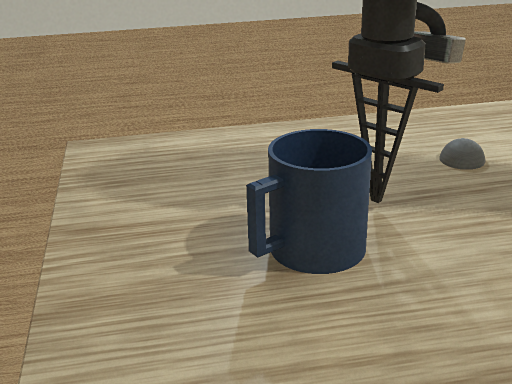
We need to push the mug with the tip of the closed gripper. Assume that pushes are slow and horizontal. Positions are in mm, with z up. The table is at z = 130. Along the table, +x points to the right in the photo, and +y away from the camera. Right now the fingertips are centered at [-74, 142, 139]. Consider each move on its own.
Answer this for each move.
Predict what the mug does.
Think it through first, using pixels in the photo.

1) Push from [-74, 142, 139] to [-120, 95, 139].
Center of mass: [313, 209]
Path: [376, 200] to [334, 226]
The line of the push goes through the center of mass.
That leaves almost no lever to turn it.
Answer: It slides along with almost no turn.

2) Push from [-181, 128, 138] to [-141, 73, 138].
Center of mass: [313, 209]
Path: [265, 212] to [312, 241]
The line of the push goes through the center of mass.
That leaves almost no lever to turn it.
Answer: It slides along with almost no turn.
